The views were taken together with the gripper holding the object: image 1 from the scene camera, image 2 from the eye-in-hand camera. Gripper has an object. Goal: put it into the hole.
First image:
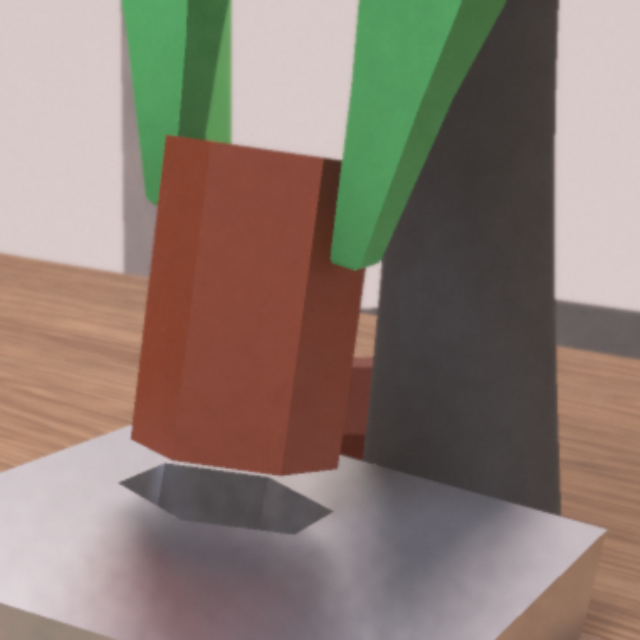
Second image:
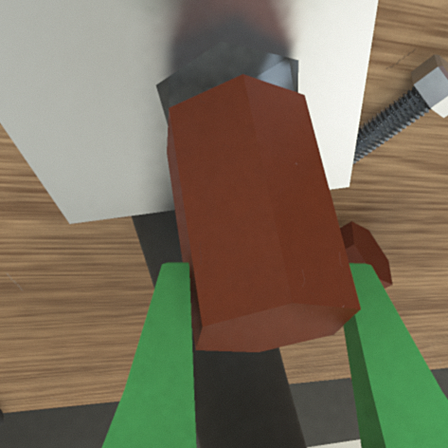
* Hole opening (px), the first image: (227, 497)
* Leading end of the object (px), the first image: (234, 454)
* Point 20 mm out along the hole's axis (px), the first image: (252, 350)
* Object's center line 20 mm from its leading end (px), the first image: (253, 301)
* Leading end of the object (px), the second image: (231, 125)
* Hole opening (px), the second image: (229, 100)
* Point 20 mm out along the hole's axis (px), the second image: (238, 190)
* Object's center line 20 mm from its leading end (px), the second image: (251, 222)
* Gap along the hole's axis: 6.0 mm
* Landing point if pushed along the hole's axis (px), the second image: (229, 99)
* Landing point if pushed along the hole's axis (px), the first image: (226, 497)
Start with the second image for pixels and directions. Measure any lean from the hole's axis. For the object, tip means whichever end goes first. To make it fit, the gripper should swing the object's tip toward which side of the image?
Right
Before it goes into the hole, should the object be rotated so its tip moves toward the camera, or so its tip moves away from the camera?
It should be rotated so its tip moves away from the camera.
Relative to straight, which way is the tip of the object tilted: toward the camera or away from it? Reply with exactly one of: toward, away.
toward
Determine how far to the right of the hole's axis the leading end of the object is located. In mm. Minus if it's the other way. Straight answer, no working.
0.0
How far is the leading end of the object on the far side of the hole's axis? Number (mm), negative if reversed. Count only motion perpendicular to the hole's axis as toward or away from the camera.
-0.2
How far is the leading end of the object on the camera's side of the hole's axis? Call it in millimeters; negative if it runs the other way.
0.2
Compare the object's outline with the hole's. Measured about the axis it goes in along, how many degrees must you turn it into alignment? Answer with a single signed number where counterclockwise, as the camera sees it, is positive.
+12 degrees
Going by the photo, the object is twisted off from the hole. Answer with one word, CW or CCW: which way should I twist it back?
CCW
